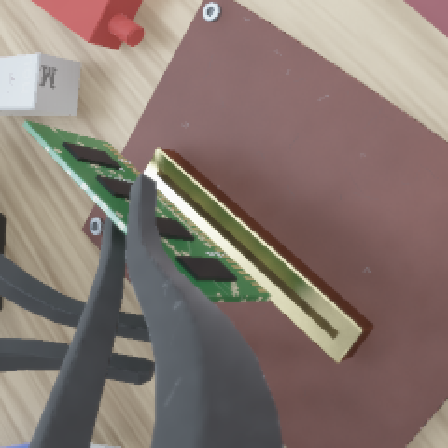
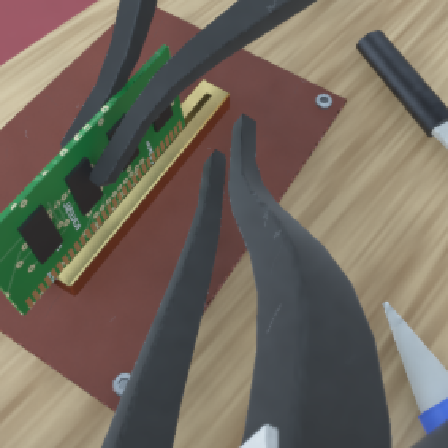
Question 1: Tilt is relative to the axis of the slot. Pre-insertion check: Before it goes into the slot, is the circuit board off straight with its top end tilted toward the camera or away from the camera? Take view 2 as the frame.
Its top end is tilted 4° away from the camera.
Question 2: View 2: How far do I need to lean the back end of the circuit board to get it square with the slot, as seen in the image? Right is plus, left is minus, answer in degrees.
4°
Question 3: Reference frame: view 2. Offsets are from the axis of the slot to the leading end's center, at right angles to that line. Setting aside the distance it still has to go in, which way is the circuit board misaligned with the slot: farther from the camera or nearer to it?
Nearer
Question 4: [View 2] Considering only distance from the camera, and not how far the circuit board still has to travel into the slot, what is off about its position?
It is too close to the camera
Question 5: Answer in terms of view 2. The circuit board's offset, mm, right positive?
-10.4 mm
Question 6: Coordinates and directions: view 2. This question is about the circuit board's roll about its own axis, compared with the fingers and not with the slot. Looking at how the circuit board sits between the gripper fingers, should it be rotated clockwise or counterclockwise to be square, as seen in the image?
Clockwise
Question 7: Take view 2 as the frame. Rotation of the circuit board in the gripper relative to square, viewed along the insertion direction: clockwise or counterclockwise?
Counterclockwise
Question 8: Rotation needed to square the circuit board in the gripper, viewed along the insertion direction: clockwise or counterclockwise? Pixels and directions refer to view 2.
Clockwise
